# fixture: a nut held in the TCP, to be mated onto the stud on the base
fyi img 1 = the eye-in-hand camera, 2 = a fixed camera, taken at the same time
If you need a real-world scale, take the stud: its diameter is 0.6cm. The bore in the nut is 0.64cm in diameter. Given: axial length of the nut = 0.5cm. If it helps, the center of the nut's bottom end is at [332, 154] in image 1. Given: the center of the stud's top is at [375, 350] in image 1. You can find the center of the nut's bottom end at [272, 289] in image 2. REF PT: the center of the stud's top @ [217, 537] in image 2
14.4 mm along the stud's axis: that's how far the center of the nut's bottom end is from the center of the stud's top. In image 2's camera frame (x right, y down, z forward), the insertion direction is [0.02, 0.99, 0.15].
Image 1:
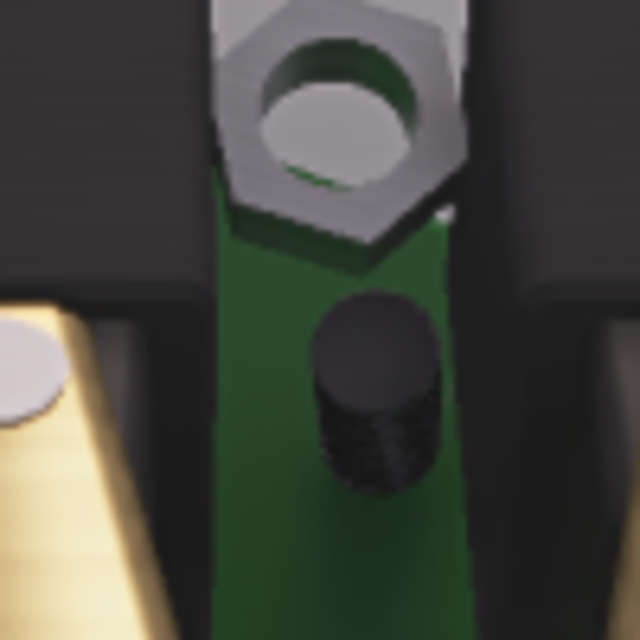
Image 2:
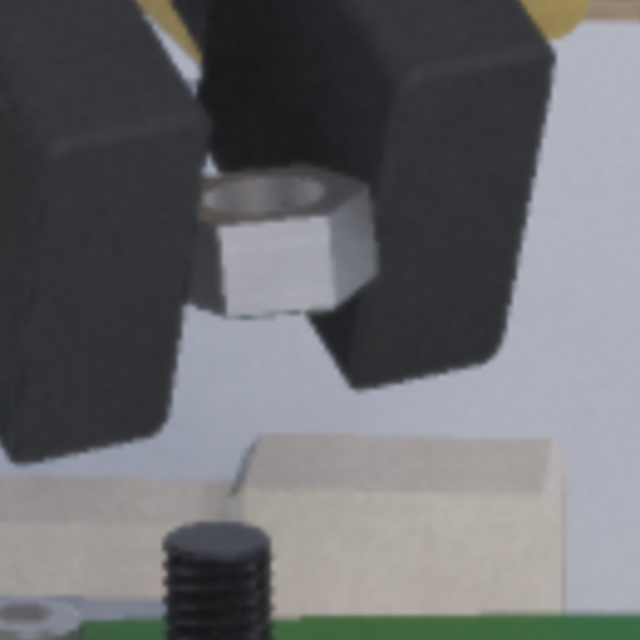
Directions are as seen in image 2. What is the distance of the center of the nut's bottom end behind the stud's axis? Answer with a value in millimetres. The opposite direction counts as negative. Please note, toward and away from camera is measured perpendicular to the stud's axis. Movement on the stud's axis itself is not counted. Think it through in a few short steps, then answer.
Image 2: lower end at [272, 289], stud at [217, 537]
Image 1: lower end at [332, 154], stud at [375, 350]
Let g be the gap along the axis, d the offset away from image 2's camera, and s the offset to the right in image 2
s ≈ 3.0 mm
In image 2 it looks 12.6 mm out along the axis: 0.95 g + 0.32 d = 12.6
In image 1 it looks 8.1 mm out along the axis: 0.28 g - 0.87 d + 0.41 s = 8.1
Solving: g = 14.4 mm, d = -3.3 mm
=> -3.3

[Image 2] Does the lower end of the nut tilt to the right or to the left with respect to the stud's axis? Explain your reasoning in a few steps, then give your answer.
Lower end at [272, 289]
10 mm back along its center line: [256, 103]
If it were straight, that would be at [270, 101]
The difference has a component of 13.7 px to the left
At about 19.39 px/mm, that's 13.7 / 19.39 = 0.7 mm
Its top leans asin(0.7 / 10) = 4° that way, so its lower end points to the right
=> right
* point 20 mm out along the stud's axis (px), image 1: [367, 207]
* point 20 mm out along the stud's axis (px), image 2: [213, 169]
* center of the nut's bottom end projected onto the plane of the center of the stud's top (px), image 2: [275, 557]
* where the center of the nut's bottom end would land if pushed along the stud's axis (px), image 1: [340, 260]
